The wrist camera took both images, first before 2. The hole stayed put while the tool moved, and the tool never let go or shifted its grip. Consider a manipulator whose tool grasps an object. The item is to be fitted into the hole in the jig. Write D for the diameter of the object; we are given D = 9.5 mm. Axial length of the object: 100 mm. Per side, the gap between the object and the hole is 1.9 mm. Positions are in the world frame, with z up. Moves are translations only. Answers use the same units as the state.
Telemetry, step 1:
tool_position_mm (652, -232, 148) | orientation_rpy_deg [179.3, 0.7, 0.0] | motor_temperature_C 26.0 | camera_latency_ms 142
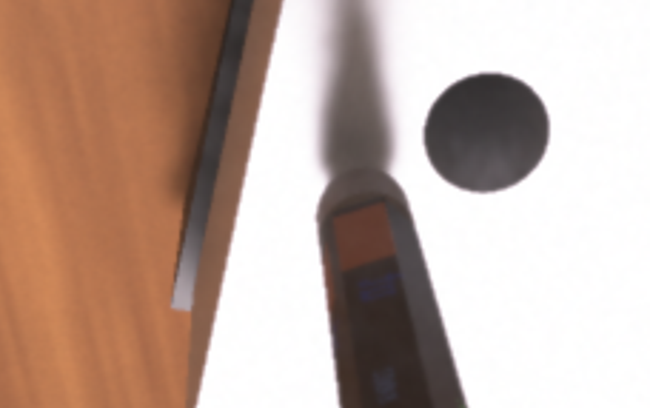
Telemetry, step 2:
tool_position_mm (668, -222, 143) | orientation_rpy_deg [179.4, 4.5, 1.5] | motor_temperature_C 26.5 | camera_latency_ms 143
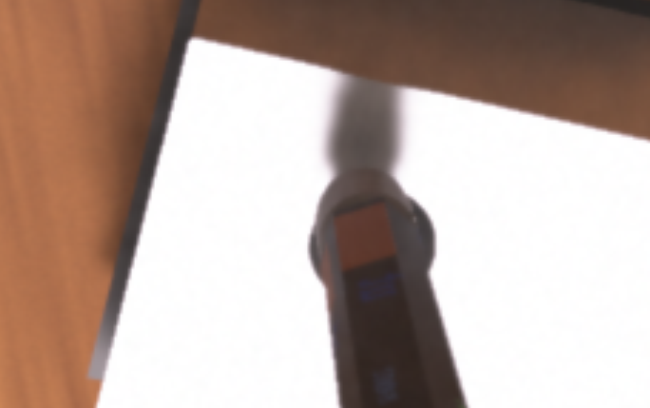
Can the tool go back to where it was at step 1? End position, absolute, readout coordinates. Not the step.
(652, -232, 148)
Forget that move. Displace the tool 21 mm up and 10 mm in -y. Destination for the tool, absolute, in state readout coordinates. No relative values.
(668, -232, 164)
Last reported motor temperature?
26.5 C
